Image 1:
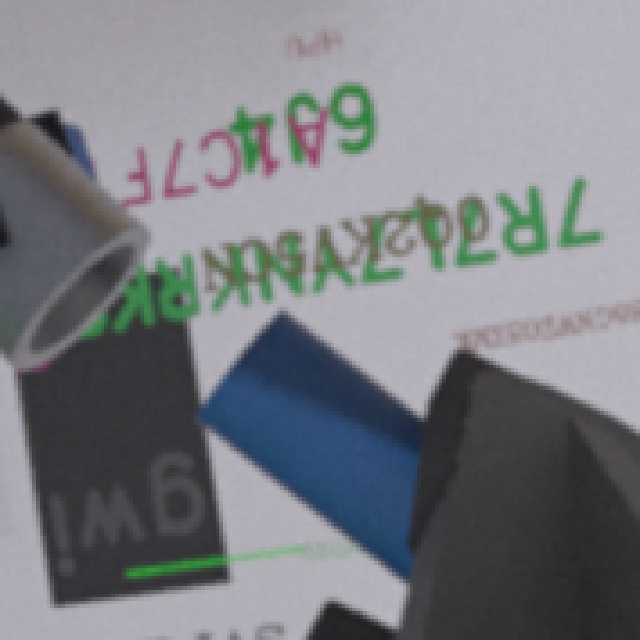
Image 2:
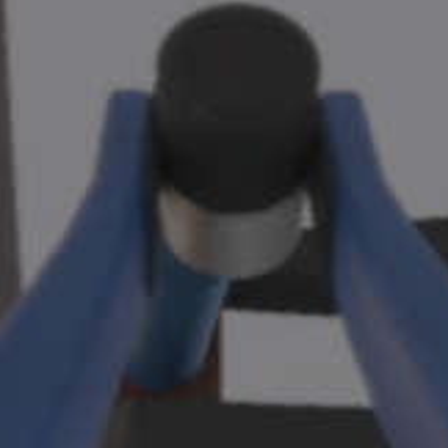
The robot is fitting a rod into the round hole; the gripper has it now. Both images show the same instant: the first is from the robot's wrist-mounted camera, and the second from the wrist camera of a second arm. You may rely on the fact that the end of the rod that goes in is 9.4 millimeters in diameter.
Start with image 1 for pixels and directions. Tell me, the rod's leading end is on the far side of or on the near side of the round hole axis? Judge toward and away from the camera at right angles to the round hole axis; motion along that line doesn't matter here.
far side

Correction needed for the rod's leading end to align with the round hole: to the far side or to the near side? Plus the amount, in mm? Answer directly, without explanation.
3.0 mm to the near side

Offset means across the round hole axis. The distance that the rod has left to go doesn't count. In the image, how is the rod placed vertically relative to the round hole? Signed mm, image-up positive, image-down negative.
+3.8 mm

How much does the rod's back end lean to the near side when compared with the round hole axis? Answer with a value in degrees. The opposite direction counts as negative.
-6

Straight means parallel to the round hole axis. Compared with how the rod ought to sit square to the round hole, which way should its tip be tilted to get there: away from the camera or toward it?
Away from the camera

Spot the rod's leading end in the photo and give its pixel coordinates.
(239, 364)

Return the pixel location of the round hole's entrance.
(82, 299)

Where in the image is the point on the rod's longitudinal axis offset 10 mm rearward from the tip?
(357, 456)

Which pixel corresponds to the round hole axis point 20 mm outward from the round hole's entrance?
(303, 502)

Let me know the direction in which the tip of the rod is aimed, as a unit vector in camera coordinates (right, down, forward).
[-0.79, -0.61, 0.05]

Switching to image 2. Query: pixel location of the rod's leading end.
(189, 246)

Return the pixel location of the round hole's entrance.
(232, 217)

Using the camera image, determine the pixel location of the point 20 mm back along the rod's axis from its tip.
(168, 327)

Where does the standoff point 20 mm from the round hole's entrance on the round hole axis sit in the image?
(228, 315)

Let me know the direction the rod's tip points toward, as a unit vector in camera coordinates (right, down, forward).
[0.13, -0.60, -0.79]

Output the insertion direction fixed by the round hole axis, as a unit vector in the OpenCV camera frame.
[0.01, -0.63, -0.77]

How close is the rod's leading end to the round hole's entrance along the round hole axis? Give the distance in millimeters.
10.1 mm

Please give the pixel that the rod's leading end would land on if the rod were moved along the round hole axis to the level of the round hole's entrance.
(188, 192)

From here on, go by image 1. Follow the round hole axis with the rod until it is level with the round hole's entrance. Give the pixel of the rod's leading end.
(130, 264)
